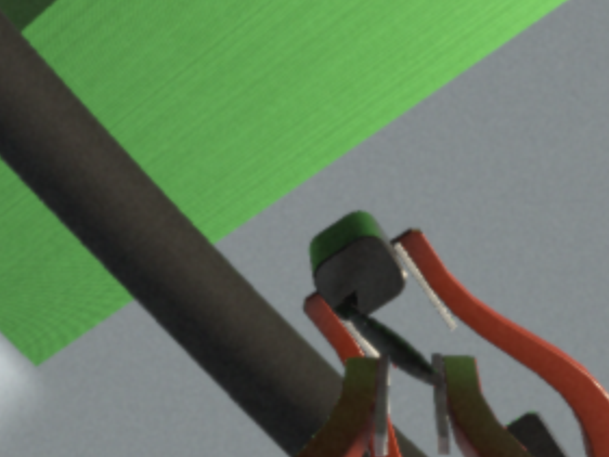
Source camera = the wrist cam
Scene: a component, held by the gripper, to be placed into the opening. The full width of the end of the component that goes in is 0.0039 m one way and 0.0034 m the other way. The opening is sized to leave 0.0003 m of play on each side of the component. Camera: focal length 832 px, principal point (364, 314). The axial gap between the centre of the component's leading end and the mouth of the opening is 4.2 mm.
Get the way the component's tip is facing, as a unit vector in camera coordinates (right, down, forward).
[-0.30, -0.21, 0.93]
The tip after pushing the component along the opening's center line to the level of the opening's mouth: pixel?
(339, 302)
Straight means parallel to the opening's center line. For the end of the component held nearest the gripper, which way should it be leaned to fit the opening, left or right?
left
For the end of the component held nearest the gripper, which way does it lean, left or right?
right
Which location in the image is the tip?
(340, 308)
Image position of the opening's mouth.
(351, 299)
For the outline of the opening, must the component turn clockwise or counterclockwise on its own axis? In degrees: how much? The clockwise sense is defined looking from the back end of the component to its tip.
Can't tell exactly from this view: probably between 7 degrees clockwise and 29 degrees counterclockwise. I'd look again from closer, or from another side.
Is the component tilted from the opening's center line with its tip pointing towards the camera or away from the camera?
away
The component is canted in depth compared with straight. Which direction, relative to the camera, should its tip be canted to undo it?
Toward the camera
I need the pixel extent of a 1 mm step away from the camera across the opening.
3.6
